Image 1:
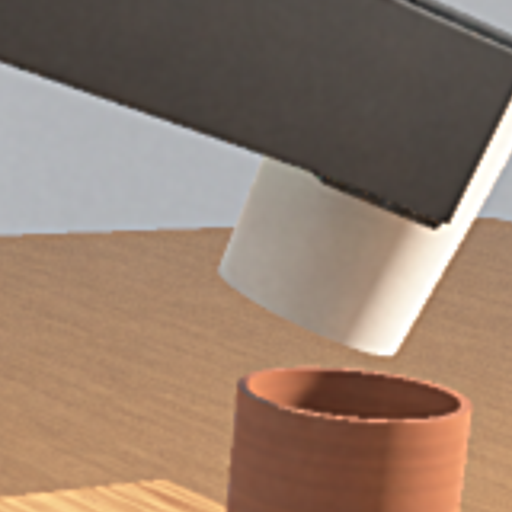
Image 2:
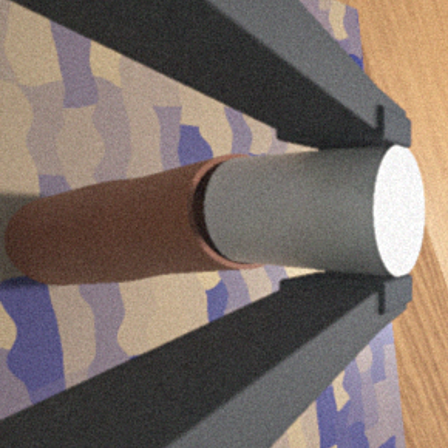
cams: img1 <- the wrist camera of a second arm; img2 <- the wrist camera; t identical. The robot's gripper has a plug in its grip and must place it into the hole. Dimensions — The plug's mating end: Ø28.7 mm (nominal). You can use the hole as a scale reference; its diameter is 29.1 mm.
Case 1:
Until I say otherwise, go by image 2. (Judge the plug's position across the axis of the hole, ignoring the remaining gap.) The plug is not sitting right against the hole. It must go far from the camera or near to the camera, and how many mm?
Far from the camera, by 8 mm.
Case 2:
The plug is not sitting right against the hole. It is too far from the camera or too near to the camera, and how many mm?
Too near to the camera, by 8 mm.
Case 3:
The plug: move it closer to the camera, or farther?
Farther
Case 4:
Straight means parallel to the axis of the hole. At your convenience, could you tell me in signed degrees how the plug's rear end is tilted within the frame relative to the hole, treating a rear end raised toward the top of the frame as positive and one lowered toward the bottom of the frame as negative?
-8°
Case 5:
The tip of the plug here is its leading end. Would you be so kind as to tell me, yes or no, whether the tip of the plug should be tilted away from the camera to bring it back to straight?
Yes
